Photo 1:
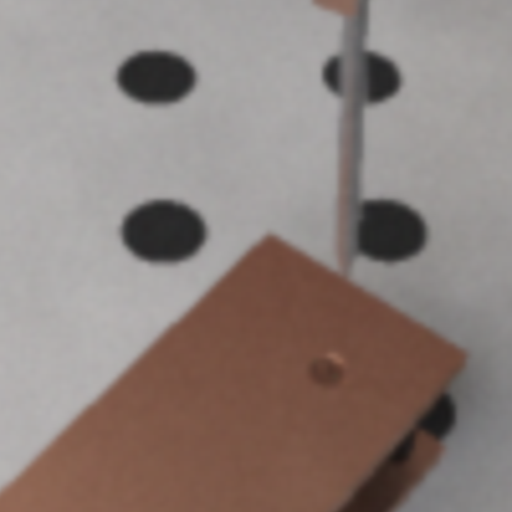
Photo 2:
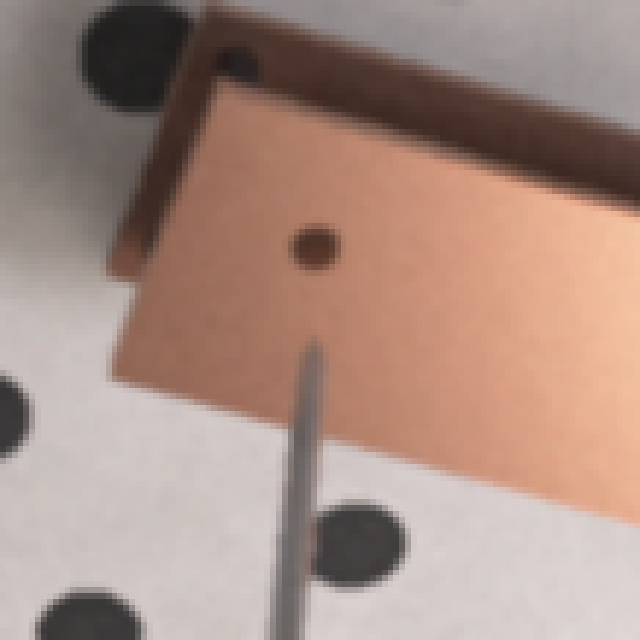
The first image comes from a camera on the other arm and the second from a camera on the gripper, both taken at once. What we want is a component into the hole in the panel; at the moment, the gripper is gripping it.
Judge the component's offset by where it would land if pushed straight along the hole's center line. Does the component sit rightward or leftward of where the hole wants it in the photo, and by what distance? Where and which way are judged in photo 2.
Leftward, 1.8 mm
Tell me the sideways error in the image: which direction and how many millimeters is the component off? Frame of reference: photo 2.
Left, 1.8 mm
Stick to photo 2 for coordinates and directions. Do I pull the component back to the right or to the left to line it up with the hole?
right
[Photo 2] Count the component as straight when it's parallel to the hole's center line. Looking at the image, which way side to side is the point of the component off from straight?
Right
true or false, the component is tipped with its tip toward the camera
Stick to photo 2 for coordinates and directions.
true
